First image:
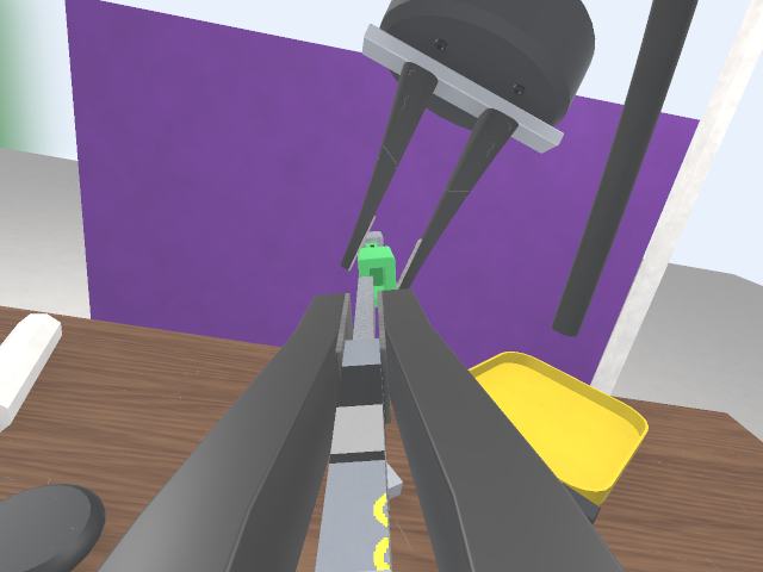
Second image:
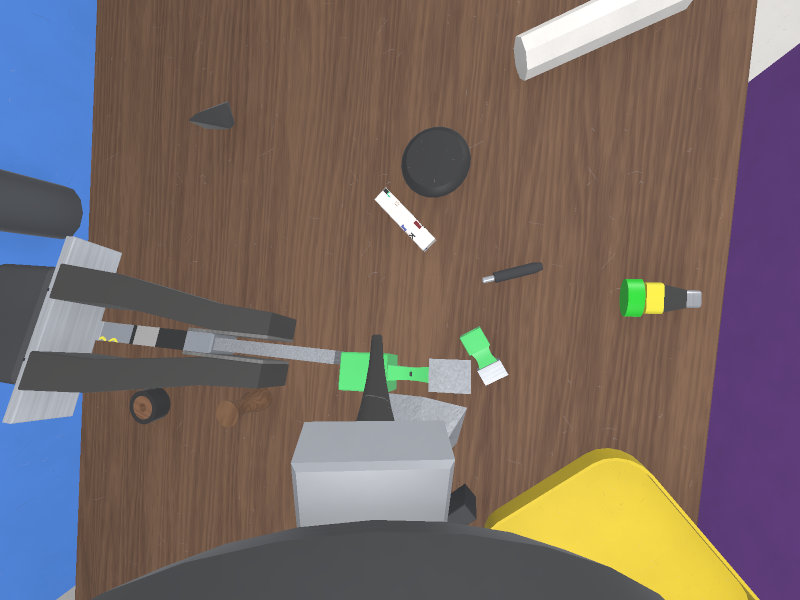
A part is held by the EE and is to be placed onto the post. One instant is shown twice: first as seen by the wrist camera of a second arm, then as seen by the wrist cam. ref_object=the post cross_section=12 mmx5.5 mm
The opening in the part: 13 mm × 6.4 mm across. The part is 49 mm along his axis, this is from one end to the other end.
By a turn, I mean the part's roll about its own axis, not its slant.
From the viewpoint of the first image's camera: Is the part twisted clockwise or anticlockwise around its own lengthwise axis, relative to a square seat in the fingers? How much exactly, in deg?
anticlockwise, 30 deg
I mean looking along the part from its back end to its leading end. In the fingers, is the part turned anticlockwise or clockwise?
clockwise
